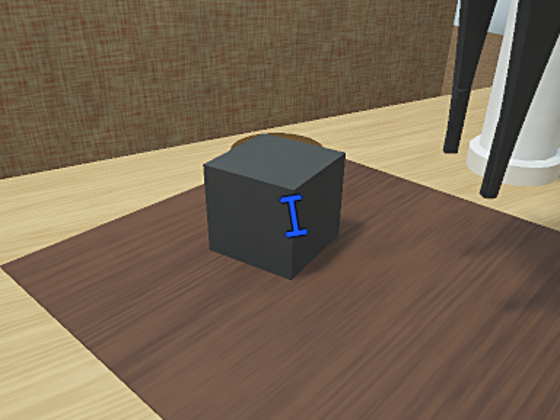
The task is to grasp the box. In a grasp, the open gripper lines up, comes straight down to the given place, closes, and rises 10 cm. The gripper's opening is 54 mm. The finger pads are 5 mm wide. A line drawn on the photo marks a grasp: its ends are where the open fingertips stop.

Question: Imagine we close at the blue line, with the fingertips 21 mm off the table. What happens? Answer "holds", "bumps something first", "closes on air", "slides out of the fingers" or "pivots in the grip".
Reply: bumps something first
